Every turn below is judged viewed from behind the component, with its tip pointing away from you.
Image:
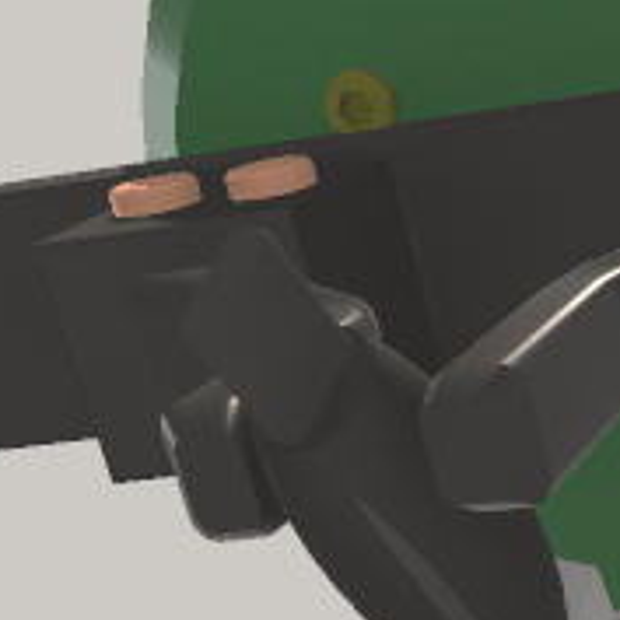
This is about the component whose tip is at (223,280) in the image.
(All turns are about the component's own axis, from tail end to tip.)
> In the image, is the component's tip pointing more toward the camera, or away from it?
toward

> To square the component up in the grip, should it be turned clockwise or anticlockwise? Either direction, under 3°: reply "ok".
clockwise

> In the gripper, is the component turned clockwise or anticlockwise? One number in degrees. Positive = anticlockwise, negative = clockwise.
19
